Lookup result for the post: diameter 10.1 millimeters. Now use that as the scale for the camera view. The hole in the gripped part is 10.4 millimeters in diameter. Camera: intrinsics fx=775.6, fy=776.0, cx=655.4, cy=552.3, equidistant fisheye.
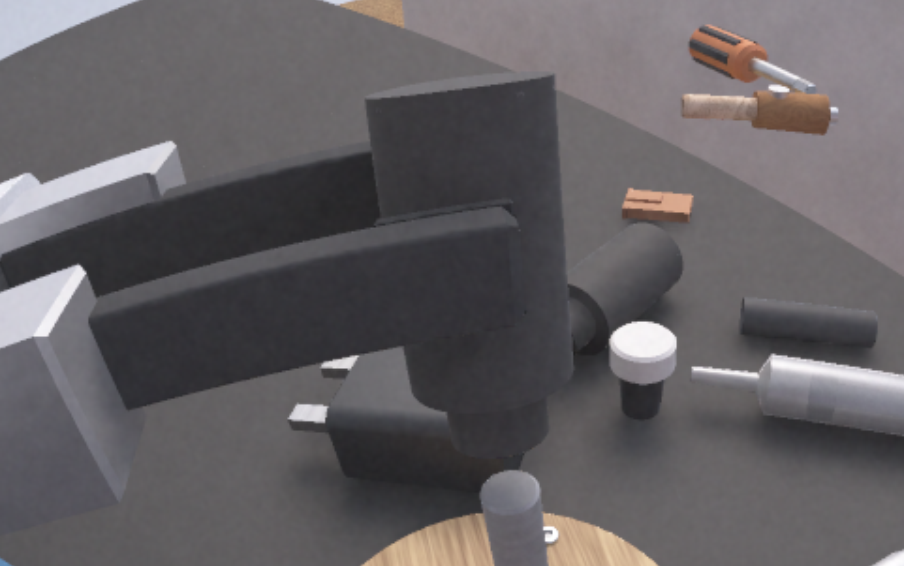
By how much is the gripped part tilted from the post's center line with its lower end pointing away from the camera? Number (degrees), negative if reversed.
-14
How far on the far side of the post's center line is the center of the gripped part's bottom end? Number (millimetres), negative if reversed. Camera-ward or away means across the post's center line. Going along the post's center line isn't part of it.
+3.7
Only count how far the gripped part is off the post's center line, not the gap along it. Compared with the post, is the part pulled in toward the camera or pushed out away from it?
Pushed out
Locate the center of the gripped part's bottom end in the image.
(500, 433)
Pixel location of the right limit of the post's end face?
(535, 485)
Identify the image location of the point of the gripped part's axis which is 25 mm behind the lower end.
(480, 286)
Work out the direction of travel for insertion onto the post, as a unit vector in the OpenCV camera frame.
[-0.04, 0.61, 0.79]
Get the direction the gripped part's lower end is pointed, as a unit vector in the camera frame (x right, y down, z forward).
[0.02, 0.77, 0.64]
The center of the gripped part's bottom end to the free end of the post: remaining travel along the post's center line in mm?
9.6 mm
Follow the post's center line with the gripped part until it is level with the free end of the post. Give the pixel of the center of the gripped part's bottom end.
(506, 474)
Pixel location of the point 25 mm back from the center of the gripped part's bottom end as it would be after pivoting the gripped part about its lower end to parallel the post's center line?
(483, 304)
